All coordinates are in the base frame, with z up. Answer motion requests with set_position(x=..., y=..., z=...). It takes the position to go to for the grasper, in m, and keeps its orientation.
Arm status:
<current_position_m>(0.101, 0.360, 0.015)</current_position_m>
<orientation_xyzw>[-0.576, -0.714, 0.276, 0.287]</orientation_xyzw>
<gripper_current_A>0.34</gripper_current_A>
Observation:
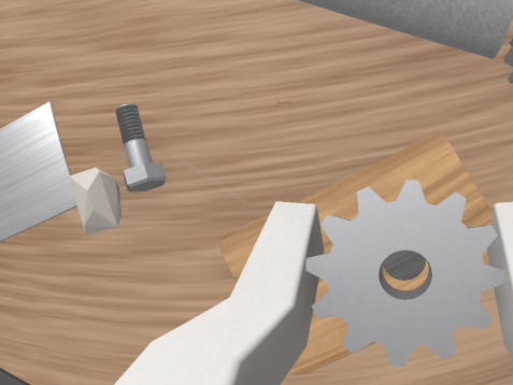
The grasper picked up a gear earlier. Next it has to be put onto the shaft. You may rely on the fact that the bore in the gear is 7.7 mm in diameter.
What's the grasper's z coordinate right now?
0.015
